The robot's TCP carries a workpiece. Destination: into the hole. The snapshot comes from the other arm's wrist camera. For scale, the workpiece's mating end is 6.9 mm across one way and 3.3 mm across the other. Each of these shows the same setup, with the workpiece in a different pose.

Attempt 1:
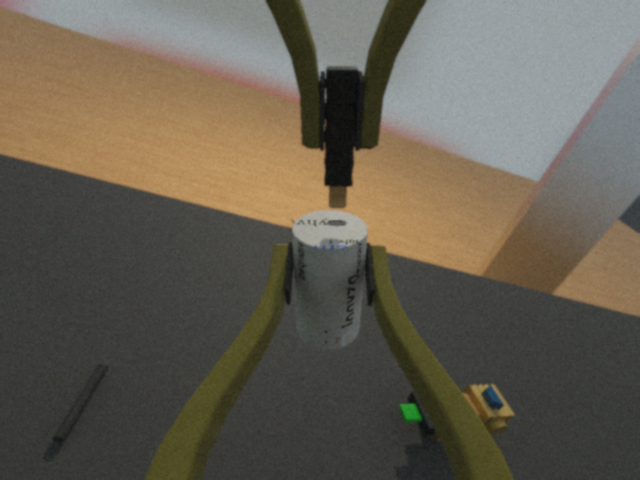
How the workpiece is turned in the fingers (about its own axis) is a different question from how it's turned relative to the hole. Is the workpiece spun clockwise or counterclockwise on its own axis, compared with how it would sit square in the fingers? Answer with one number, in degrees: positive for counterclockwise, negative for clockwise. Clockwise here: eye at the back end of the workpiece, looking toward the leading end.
0
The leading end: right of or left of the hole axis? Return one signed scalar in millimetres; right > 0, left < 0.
0.0
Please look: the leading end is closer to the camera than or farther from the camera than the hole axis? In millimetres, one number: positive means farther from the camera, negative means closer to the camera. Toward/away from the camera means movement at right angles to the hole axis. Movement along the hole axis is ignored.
0.0
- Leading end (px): (337, 206)

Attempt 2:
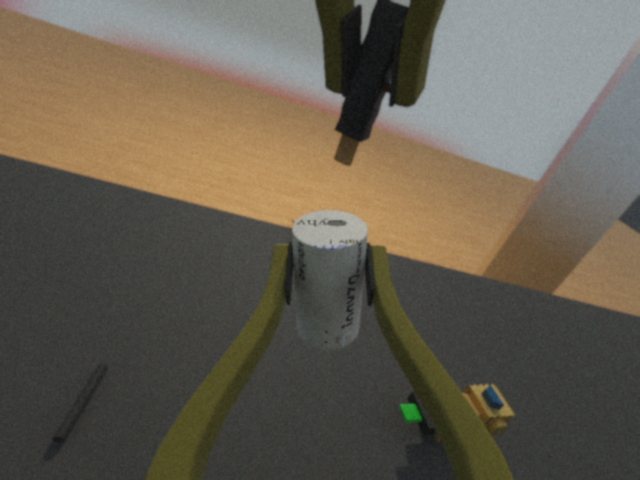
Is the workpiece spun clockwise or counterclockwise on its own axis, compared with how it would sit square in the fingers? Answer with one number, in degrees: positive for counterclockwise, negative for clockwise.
0
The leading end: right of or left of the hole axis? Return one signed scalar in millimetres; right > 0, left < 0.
+1.2
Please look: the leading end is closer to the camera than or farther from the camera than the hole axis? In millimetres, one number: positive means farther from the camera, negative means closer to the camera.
-1.7
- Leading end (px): (342, 162)

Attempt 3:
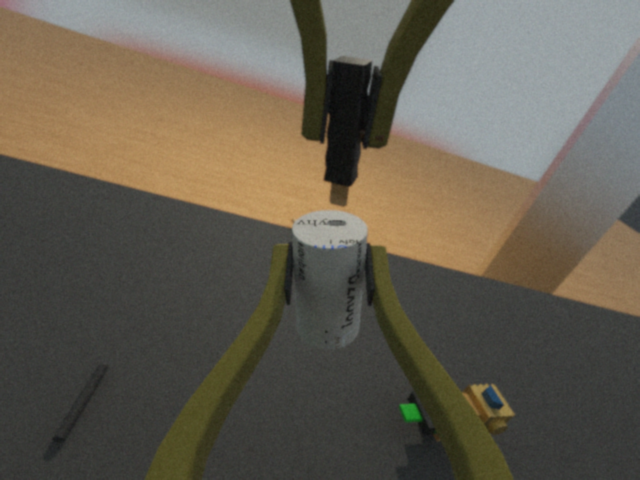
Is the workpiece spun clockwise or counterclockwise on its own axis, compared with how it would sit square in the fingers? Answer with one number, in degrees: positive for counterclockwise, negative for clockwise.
-20
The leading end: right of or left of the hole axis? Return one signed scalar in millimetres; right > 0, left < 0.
+0.2
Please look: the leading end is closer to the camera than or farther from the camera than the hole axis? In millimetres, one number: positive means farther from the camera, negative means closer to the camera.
-3.6
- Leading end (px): (338, 203)

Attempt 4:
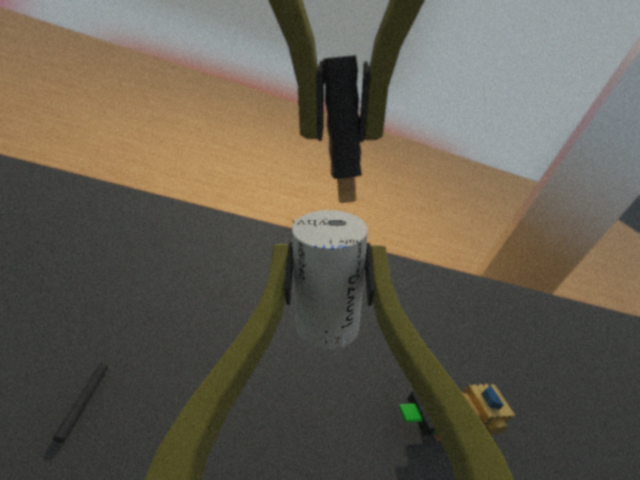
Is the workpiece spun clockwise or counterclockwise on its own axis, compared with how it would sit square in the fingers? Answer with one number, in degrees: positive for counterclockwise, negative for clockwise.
+11
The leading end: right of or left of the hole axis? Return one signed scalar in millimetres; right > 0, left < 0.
+3.8
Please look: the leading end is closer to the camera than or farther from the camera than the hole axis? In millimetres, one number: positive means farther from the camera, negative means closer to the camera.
-1.7
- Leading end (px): (347, 201)
